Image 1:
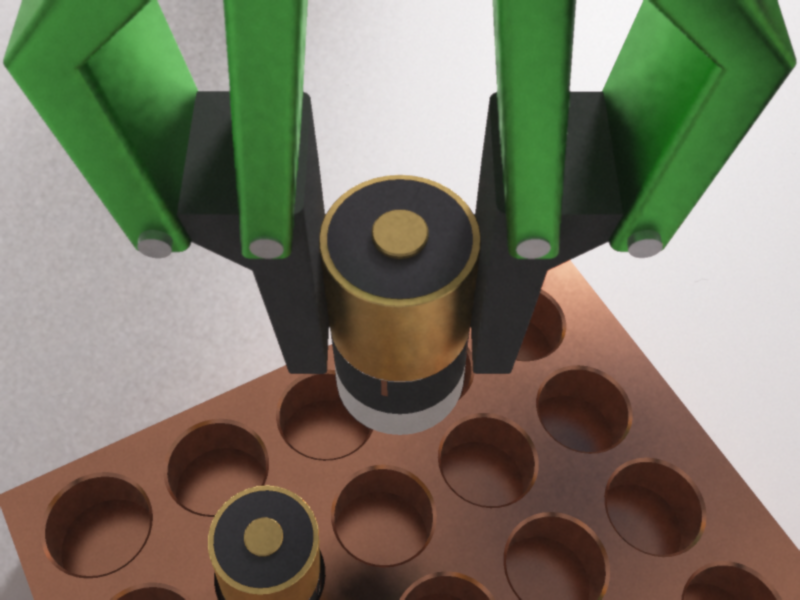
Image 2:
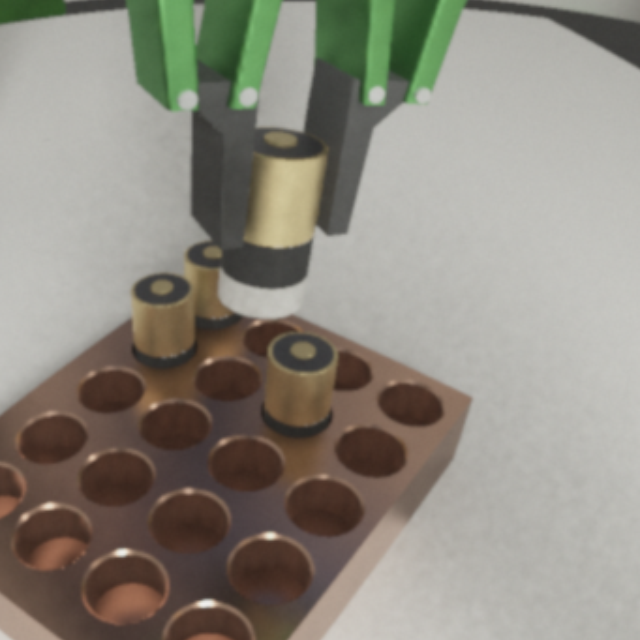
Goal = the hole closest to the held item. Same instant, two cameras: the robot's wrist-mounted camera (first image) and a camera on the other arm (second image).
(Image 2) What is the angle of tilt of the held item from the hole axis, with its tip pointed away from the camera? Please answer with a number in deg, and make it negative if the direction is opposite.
-3
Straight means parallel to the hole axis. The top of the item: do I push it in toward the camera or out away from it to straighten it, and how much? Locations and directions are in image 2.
In toward the camera, 3 degrees
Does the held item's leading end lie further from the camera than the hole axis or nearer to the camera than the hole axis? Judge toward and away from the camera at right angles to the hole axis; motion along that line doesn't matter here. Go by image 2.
Nearer
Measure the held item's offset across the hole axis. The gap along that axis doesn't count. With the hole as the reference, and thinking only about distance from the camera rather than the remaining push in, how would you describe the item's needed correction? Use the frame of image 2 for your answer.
Further from the camera
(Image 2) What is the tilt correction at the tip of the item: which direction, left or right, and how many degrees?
Right, 3°
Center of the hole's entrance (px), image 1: (383, 514)
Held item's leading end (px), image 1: (399, 377)
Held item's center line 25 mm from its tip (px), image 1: (399, 315)
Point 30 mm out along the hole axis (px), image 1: (390, 473)
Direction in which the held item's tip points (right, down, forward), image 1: [0.00, 0.52, 0.85]
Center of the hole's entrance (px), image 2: (246, 462)
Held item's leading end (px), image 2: (260, 295)
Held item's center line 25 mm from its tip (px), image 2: (270, 222)
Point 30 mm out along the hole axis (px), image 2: (248, 403)
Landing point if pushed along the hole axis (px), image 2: (252, 466)
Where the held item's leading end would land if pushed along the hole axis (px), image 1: (380, 505)
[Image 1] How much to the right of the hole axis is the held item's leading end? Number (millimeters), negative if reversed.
-1.4
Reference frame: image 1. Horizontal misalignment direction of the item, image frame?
left
